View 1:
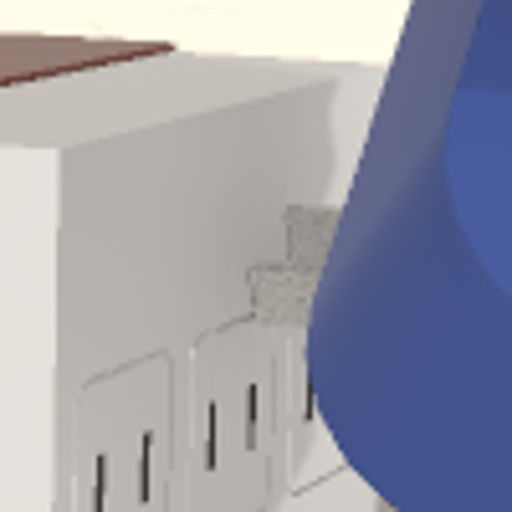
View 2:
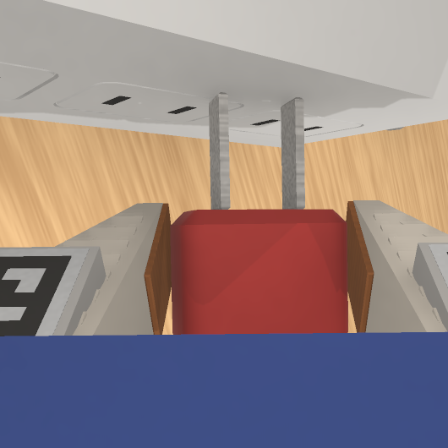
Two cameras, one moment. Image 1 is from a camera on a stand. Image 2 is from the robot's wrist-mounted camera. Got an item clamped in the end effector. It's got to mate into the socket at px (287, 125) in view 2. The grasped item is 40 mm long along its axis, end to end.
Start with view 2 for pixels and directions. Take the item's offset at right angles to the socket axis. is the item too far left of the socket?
yes
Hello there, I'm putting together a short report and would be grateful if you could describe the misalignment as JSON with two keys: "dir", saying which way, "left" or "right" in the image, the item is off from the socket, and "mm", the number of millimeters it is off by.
{"dir": "left", "mm": 6}
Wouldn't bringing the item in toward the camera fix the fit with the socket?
No
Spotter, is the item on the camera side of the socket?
Yes
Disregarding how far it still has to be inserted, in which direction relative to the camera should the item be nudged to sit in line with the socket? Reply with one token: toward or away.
away
